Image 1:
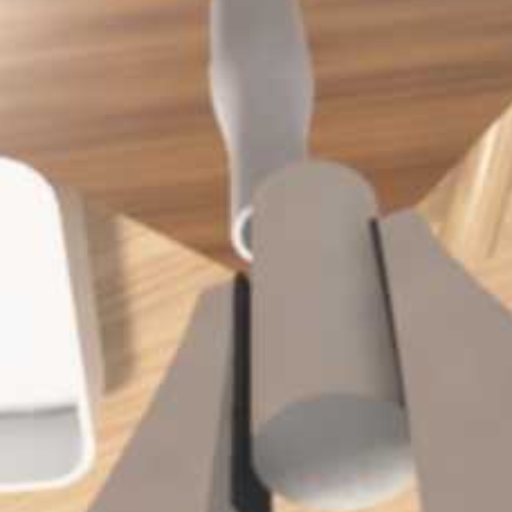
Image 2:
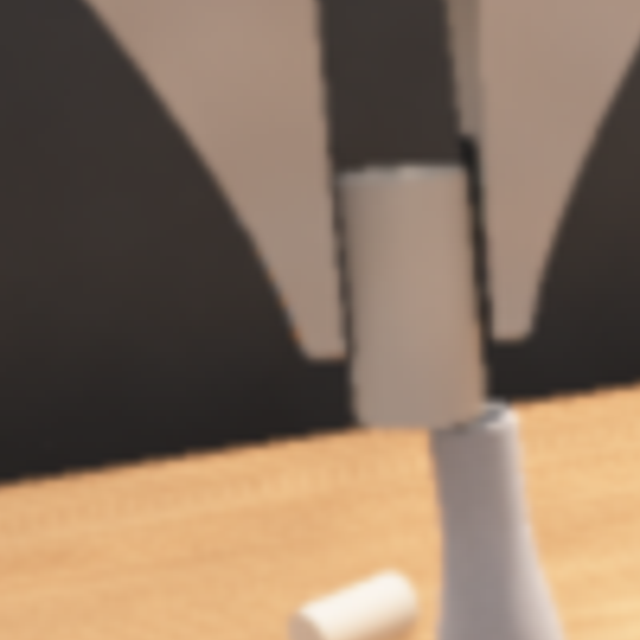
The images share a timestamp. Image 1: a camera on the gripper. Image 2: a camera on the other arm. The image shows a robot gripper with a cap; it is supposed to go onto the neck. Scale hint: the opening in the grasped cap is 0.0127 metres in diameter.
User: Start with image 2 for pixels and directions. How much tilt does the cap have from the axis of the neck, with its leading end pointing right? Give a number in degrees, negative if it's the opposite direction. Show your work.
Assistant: Leading end at [421, 416]
20 mm back along its center line: [406, 253]
If it were straight, that would be at [399, 253]
The difference has a component of 6.8 px right
At about 8.47 px/mm, that's 6.8 / 8.47 = 0.8 mm
Its back end leans asin(0.8 / 20) = 2° that way, so its leading end points left
Answer: -2

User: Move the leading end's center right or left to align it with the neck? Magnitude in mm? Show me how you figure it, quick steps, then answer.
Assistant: Leading end at [421, 416], neck at [471, 417]
Gap along the axis ≈ 1.8 mm
Pushed straight on, it lands at [423, 430]
Its miss has a component of 48.7 px left
Scale that way ≈ 8.11 px/mm
Offset = 48.7 / 8.11 = 6.0 mm
Answer: 6.0 mm right

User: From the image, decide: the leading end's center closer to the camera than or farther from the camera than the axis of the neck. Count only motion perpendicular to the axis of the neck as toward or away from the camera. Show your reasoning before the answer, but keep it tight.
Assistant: Image 2: leading end at [421, 416], neck at [471, 417]
Image 1: leading end at [313, 209], neck at [275, 233]
Let g be the gap along the axis, d the offset away from image 2's camera, and s the offset to the right in image 2
s ≈ -6.0 mm
In image 2 it looks 0.9 mm out along the axis: 0.97 g + 0.24 d = 0.9
In image 1 it looks -2.3 mm out along the axis: 0.7 g + 0.7 d + 0.17 s = -2.3
Solving: g = 1.8 mm, d = -3.7 mm
Answer: closer
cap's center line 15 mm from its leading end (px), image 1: [324, 314]
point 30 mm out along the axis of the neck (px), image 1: [299, 481]
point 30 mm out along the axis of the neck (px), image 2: [440, 175]
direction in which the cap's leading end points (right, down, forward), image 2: [0.05, 0.95, 0.30]
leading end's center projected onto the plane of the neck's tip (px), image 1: [311, 198]
